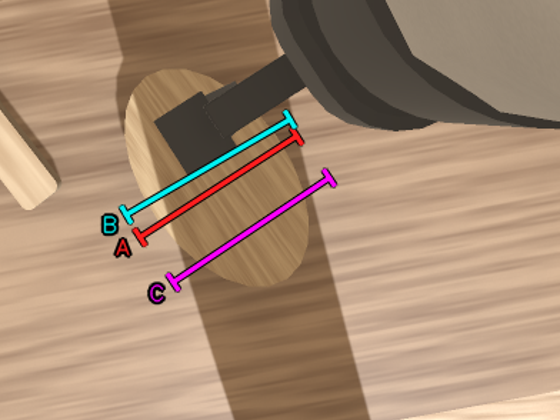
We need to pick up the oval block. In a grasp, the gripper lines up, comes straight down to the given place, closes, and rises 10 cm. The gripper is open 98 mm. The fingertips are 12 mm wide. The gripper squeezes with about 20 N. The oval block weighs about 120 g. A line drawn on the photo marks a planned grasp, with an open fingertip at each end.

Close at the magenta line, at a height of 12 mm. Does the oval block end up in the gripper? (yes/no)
yes
